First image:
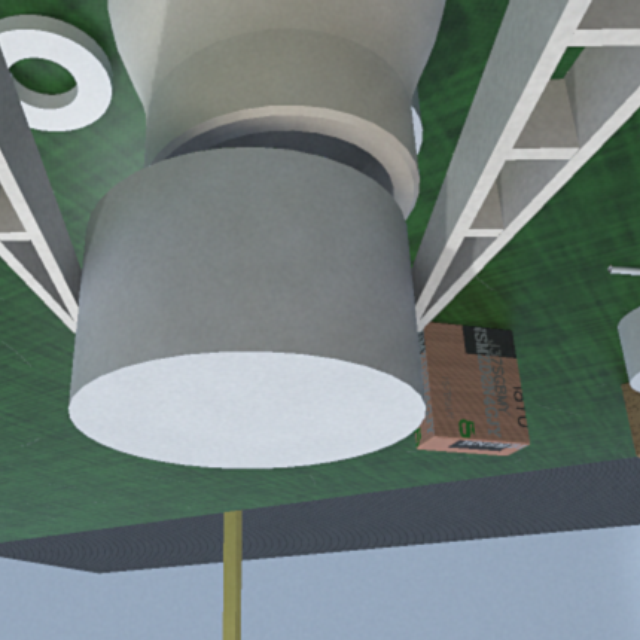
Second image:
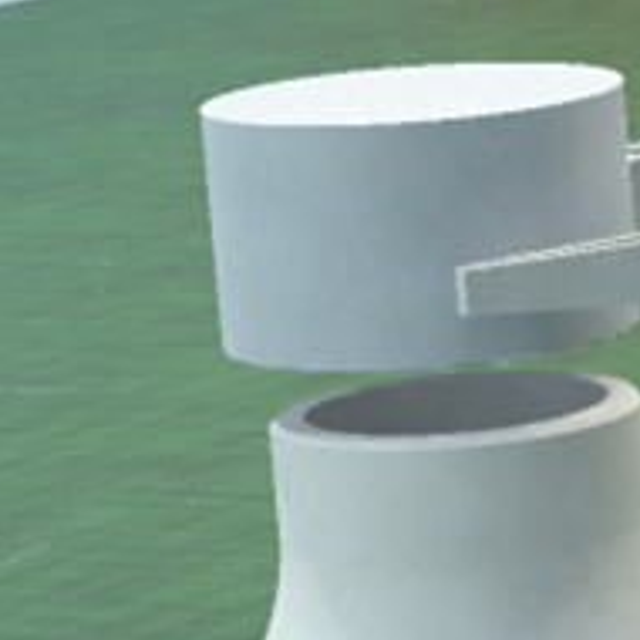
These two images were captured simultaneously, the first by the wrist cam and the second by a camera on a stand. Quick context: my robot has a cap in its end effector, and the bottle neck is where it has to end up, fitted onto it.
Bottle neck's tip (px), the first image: [278, 206]
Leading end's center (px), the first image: [245, 248]
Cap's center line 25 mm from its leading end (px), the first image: [245, 410]
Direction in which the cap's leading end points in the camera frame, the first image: [0.01, -0.92, 0.40]
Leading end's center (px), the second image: [432, 333]
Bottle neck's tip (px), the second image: [456, 404]
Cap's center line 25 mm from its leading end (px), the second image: [413, 108]
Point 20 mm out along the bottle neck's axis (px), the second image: [440, 225]
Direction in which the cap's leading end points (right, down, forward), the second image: [0.06, 0.97, 0.23]
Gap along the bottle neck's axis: 7.4 mm
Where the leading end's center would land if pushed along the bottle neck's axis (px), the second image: [438, 398]
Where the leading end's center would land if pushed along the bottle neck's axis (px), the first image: [245, 206]

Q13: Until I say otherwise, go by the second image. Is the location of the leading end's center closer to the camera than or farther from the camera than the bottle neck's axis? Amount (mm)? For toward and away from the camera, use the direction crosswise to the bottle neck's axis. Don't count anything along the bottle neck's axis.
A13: Farther, 4.7 mm

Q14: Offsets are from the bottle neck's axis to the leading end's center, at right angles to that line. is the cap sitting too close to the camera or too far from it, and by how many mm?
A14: too far from the camera, 4.7 mm

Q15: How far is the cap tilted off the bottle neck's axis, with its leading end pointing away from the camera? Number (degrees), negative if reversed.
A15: 0
